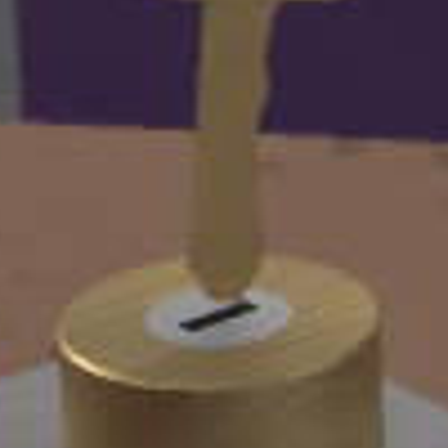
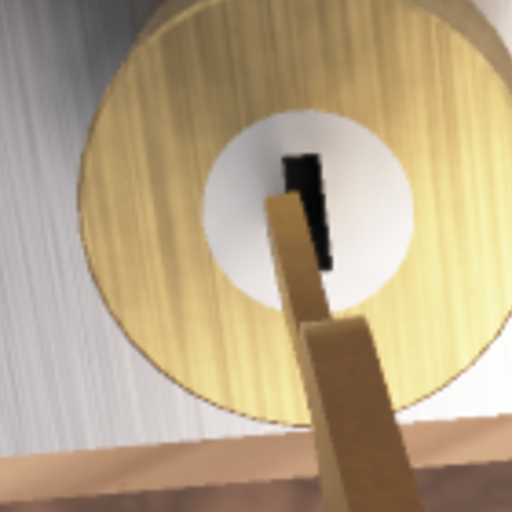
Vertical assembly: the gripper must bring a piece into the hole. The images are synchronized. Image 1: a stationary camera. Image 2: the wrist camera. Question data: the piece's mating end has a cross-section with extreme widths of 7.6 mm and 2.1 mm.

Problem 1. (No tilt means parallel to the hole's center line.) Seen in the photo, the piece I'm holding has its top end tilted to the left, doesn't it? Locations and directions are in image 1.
No
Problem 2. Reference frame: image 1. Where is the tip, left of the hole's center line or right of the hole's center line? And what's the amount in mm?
right, 0.6 mm
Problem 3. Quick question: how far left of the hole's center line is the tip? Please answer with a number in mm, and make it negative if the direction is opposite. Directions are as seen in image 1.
-0.6
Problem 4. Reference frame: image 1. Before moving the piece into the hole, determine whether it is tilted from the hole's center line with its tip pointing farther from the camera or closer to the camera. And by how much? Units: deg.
closer, 17°
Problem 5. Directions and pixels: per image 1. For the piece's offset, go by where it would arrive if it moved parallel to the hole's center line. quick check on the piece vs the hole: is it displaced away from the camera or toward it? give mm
toward the camera, 1.4 mm
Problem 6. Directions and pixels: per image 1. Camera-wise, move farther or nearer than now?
Farther
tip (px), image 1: [224, 300]
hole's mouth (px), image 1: [219, 316]
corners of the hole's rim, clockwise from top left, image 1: [176, 325], [245, 300], [261, 308], [192, 333]
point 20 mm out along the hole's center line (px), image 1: [210, 115]
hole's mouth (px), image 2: [307, 214]
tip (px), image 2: [282, 222]
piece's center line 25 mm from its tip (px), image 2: [341, 456]
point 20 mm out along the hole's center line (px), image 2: [285, 319]
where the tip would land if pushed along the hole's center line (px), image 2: [285, 211]
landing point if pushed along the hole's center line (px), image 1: [225, 322]
